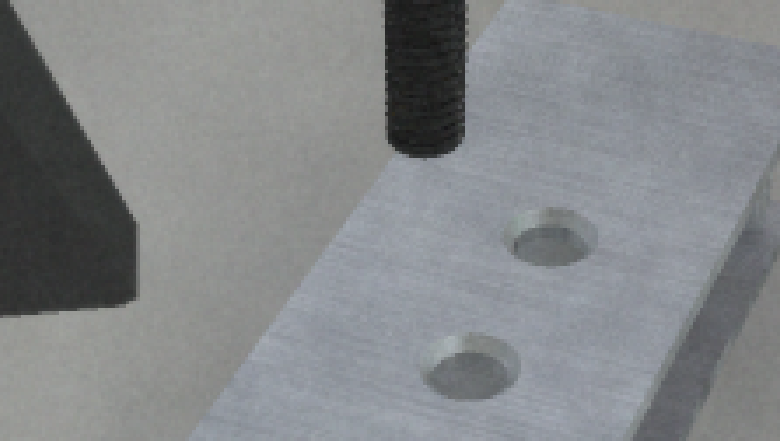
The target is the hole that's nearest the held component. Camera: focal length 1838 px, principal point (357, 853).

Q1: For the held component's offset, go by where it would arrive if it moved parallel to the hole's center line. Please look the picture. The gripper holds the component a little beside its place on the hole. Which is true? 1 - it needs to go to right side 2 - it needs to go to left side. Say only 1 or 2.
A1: 1
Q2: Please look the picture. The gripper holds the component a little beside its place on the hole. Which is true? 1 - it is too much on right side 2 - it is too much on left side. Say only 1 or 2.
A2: 2
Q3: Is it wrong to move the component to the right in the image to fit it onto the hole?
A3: No
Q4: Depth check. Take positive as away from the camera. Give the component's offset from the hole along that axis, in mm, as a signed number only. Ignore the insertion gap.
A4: +3
